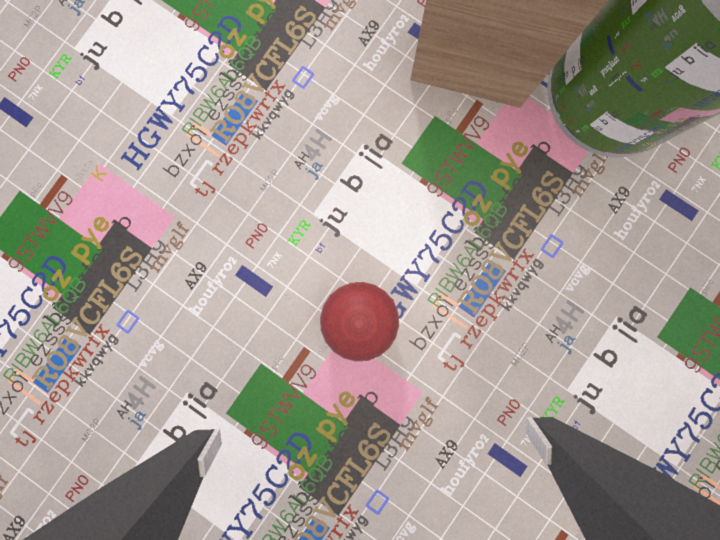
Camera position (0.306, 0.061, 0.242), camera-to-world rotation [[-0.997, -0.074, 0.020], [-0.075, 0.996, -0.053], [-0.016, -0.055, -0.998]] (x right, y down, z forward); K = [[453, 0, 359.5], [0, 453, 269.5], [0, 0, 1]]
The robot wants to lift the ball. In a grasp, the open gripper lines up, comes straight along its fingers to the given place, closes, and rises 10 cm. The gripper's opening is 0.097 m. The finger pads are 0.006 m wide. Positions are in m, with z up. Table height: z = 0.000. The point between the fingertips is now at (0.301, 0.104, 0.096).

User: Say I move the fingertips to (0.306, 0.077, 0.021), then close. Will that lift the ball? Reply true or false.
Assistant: true

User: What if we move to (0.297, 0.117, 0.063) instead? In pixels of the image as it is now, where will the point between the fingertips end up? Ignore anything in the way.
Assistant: (381, 441)

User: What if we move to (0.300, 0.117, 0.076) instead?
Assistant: (374, 450)

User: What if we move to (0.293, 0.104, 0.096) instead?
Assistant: (398, 432)

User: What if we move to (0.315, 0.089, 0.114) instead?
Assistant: (328, 391)

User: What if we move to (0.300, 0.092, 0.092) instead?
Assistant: (379, 389)
